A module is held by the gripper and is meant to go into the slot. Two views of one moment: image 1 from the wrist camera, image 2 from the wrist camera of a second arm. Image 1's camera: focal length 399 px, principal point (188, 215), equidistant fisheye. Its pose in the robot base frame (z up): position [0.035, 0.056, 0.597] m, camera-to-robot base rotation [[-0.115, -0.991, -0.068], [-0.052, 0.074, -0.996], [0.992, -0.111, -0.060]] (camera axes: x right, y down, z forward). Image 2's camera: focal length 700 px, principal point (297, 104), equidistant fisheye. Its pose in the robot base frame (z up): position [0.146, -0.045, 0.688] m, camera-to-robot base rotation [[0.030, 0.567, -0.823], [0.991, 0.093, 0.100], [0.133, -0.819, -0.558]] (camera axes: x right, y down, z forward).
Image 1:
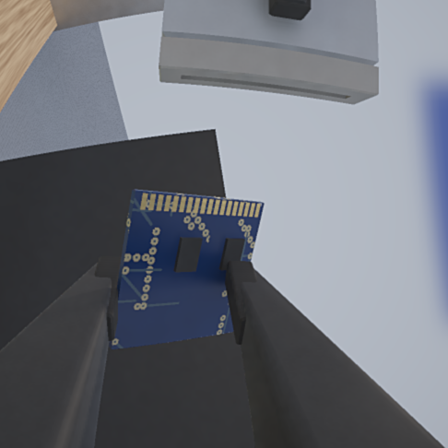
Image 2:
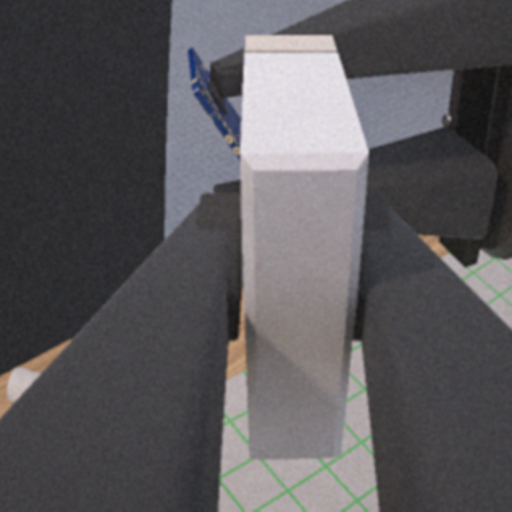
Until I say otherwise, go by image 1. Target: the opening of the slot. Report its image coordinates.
(268, 85)
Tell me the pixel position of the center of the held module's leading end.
(206, 196)
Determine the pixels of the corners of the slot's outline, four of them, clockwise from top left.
(181, 75), (351, 96), (345, 98), (180, 78)
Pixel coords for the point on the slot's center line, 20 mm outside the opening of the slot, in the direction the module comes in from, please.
(264, 172)
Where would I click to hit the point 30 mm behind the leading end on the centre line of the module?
(182, 310)
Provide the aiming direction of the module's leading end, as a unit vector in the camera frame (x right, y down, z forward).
[0.19, -0.96, -0.19]
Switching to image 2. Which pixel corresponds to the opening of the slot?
(286, 177)
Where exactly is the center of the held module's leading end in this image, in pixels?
(246, 163)
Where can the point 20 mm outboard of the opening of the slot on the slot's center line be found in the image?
(282, 125)
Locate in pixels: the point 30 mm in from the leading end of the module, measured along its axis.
(233, 118)
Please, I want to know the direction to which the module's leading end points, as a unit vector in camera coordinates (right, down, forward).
[0.18, 0.30, -0.94]
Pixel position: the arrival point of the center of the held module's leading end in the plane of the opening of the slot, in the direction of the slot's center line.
(244, 236)
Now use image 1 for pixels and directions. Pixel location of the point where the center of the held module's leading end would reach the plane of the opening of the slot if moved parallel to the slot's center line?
(213, 87)
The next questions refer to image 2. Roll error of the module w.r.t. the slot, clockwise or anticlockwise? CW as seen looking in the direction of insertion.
clockwise
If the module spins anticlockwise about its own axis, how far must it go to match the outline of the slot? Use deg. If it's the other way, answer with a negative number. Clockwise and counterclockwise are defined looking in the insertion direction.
31
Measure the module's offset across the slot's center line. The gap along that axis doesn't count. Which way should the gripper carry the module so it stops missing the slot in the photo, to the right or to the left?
It should carry it to the right.
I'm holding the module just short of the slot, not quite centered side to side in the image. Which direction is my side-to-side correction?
Rightward.
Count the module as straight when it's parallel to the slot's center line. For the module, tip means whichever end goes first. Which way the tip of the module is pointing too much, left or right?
It points too much to the right.
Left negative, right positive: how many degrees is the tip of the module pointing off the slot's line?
7°
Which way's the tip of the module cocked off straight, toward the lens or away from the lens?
Toward
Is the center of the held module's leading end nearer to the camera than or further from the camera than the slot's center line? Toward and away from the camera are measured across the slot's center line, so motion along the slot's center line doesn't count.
further
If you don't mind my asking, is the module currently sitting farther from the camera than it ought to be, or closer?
farther
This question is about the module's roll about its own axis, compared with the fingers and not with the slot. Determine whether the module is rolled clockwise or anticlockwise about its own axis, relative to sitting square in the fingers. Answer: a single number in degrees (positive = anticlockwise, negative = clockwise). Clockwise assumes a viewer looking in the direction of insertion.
-31
